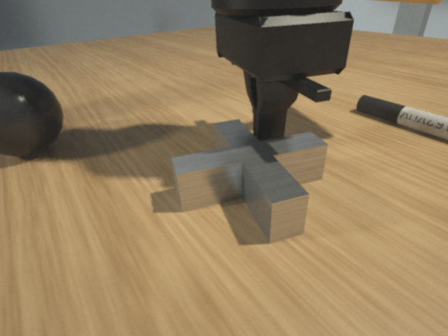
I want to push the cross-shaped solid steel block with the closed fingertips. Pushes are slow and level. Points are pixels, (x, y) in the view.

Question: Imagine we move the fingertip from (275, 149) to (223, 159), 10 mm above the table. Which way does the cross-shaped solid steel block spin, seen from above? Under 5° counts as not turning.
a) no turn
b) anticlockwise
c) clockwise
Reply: b
